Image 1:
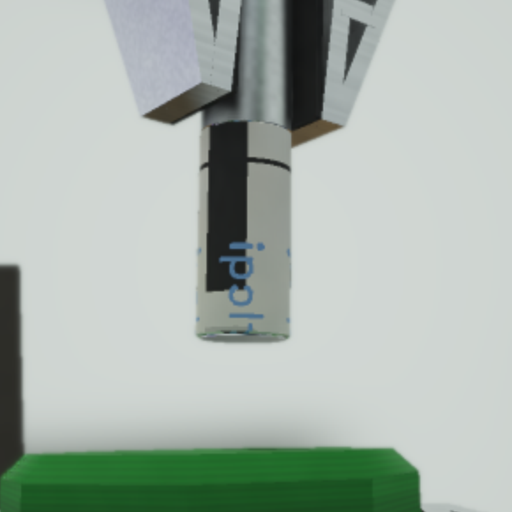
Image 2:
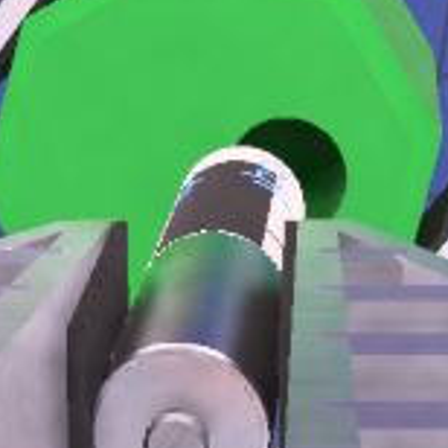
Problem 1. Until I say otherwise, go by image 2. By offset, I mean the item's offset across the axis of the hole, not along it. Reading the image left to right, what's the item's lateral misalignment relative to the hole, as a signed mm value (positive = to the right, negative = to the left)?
-2.9 mm
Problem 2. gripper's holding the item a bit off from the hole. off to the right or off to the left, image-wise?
to the left
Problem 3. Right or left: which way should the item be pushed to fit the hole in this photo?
It should be pushed to the right.
